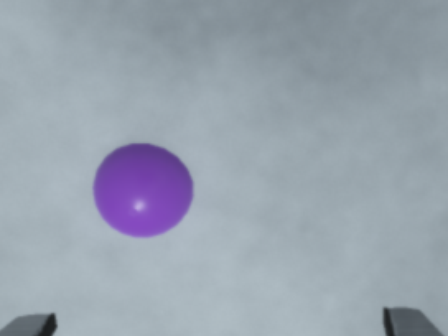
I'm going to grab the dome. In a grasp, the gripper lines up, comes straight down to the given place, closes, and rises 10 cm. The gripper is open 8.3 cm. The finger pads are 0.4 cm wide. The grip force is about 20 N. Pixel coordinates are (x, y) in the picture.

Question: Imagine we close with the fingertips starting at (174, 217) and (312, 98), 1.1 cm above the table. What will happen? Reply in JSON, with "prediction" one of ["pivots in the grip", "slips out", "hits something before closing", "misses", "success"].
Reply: {"prediction": "hits something before closing"}
